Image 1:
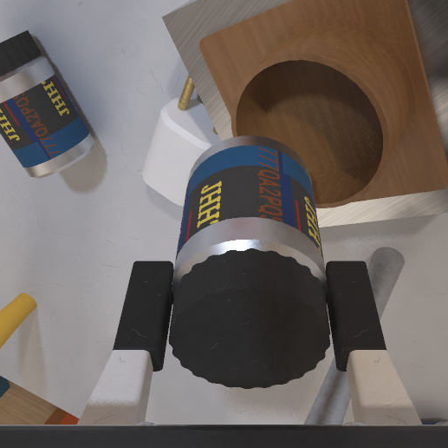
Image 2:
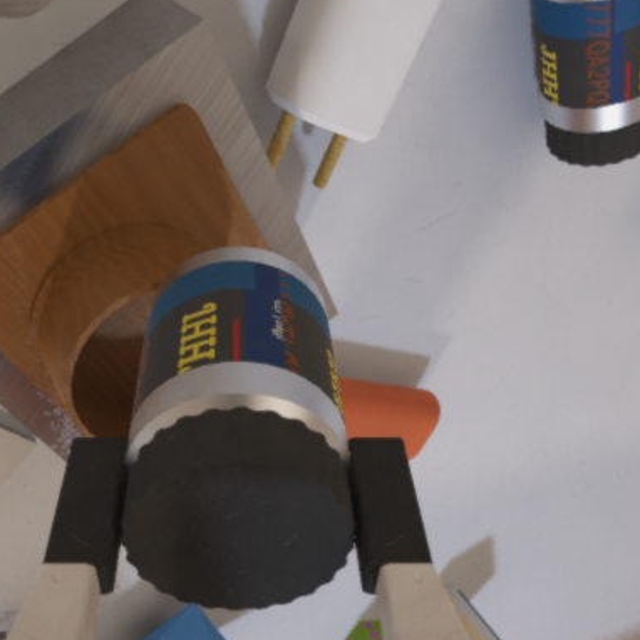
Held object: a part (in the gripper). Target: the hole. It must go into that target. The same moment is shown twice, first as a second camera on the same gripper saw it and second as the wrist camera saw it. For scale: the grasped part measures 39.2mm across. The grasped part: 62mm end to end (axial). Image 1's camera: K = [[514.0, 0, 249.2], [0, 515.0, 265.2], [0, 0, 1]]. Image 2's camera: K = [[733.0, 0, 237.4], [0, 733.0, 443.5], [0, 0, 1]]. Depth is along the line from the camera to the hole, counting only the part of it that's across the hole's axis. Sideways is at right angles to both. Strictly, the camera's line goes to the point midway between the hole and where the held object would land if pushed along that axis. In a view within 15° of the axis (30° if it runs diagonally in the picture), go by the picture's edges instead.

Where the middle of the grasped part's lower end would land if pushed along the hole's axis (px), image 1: (261, 172)
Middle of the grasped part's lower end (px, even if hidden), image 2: (237, 322)
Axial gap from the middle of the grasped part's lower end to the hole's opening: 9 mm
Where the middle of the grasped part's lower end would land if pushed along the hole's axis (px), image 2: (220, 302)
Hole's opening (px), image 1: (305, 138)
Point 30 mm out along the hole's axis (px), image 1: (265, 192)
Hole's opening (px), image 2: (167, 374)
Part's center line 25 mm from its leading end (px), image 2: (237, 395)
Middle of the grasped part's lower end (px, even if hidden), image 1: (249, 187)

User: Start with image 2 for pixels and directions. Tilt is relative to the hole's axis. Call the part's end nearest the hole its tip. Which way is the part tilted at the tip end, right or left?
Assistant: Right

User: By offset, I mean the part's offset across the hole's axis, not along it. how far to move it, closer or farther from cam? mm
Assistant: farther, 8 mm

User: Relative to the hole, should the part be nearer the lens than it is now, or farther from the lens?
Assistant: Farther
